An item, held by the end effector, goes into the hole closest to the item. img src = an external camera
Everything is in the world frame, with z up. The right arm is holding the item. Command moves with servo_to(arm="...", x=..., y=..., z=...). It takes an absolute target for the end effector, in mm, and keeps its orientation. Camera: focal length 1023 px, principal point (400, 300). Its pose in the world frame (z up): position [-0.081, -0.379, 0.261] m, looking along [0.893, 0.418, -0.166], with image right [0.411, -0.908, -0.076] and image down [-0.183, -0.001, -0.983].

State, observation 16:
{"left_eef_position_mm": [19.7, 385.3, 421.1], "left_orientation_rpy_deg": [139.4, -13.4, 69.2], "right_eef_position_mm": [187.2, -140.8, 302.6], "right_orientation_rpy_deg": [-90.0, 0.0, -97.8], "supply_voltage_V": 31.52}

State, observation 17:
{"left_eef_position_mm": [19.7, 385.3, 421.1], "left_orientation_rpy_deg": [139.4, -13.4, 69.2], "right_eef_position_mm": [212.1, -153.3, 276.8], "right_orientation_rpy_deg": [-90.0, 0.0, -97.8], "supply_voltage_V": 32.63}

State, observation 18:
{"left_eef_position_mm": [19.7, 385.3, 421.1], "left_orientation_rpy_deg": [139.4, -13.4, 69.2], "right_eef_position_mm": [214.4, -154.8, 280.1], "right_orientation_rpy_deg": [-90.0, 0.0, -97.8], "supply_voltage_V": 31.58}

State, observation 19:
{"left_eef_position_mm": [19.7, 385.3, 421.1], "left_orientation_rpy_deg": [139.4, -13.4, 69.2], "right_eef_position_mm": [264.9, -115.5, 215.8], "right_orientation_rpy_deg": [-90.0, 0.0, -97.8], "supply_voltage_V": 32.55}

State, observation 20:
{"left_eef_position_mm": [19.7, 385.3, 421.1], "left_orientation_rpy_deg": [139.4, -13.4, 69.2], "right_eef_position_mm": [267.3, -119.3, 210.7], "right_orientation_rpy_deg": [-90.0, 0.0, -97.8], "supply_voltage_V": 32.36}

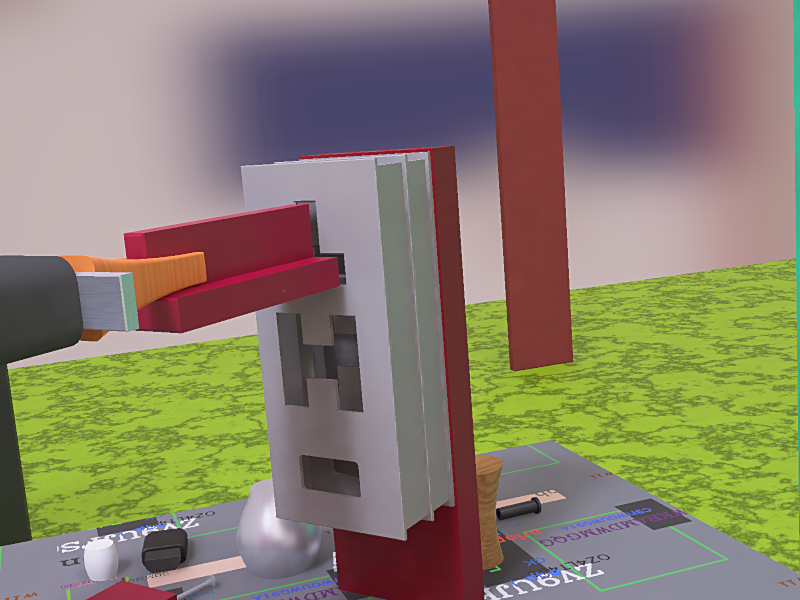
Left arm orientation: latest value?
[139.4, -13.4, 69.2]
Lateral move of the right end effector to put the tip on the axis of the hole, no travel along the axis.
servo_to(arm="right", x=267.3, y=-119.4, z=210.9)
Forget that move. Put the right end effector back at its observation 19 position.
servo_to(arm="right", x=264.9, y=-115.5, z=215.8)
